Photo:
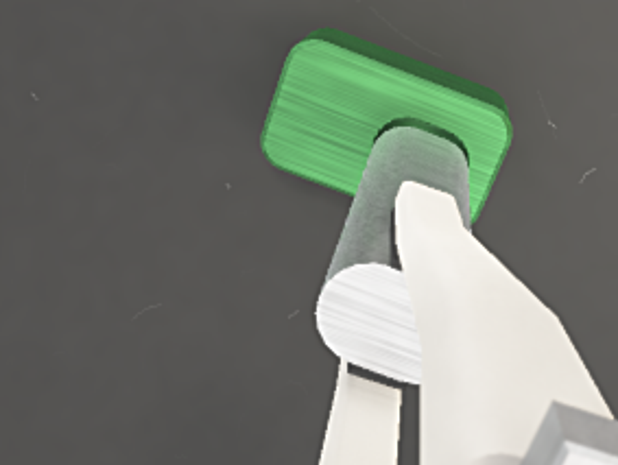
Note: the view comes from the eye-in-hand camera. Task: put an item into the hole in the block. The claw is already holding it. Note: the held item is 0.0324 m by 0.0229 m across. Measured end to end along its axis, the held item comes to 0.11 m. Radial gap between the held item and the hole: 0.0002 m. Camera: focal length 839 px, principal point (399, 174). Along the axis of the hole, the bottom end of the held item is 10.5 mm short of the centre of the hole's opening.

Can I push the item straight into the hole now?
Yes. It's lined up and straight, so slide it straight in.
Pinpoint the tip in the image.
(419, 166)
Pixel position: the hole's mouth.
(420, 157)
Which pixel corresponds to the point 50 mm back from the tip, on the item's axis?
(411, 220)
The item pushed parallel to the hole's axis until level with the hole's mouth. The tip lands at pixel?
(420, 156)
